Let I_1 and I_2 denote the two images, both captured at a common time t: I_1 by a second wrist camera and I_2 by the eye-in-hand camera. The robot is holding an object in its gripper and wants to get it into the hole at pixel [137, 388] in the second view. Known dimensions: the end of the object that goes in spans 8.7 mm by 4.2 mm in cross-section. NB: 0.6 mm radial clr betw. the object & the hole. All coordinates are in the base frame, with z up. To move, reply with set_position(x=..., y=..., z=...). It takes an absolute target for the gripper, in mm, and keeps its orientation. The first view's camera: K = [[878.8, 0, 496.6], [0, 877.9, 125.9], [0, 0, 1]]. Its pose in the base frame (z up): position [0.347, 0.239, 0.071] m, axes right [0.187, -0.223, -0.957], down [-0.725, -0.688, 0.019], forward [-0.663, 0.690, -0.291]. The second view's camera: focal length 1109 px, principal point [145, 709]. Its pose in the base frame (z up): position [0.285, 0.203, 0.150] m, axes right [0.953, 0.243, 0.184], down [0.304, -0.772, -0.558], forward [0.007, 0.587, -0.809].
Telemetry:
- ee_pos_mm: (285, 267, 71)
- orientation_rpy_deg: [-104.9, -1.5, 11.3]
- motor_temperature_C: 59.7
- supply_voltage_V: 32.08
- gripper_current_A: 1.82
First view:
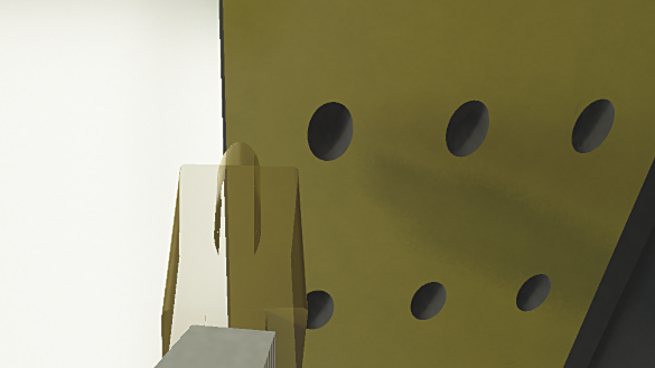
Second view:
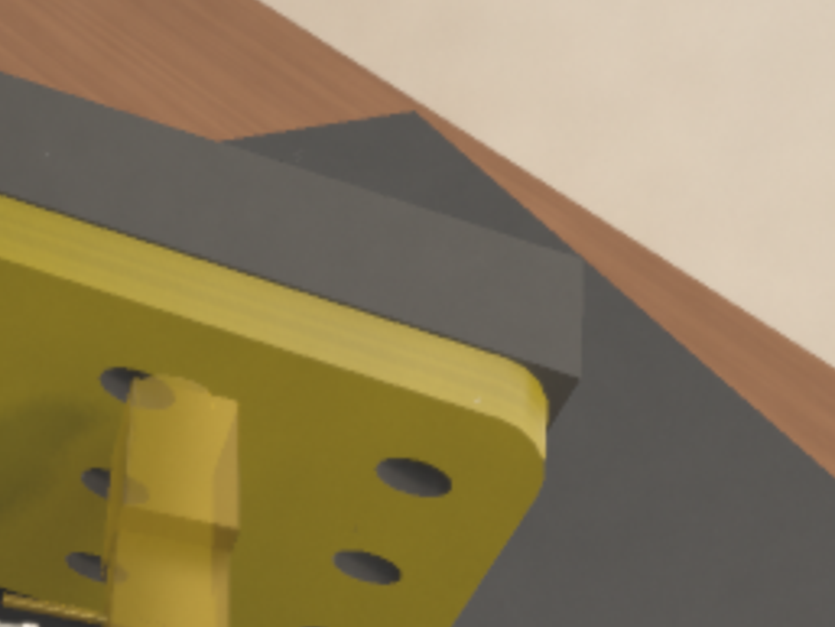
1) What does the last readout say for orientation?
[-104.9, -1.5, 11.3]
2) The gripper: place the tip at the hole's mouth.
set_position(x=279, y=279, z=60)
